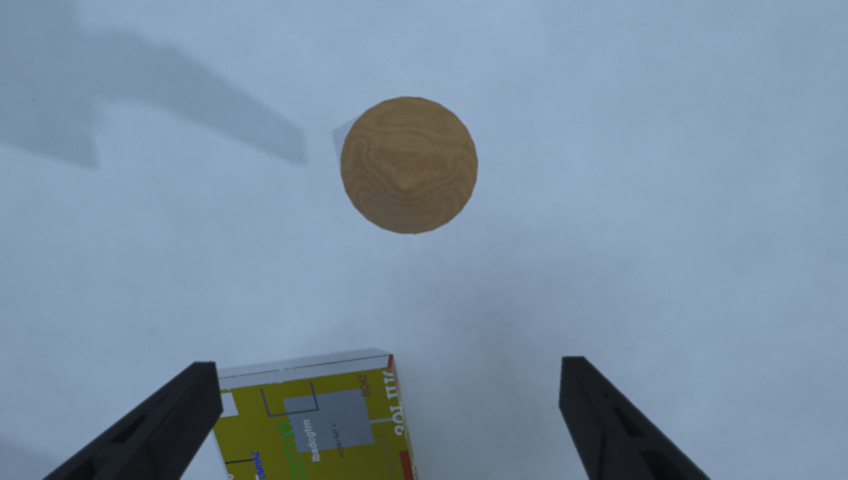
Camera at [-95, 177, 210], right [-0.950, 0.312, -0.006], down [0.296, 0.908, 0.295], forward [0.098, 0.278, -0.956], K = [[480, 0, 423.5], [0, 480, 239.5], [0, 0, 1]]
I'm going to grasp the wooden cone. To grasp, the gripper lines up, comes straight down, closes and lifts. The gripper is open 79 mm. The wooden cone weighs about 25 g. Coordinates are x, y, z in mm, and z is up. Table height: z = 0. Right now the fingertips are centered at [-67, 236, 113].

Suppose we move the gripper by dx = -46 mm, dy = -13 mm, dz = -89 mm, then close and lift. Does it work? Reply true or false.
false

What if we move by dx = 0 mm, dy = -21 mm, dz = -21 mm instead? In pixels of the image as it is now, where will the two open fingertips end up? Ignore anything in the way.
[219, 274] and [520, 269]

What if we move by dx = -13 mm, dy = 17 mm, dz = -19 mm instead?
[315, 385] and [601, 381]
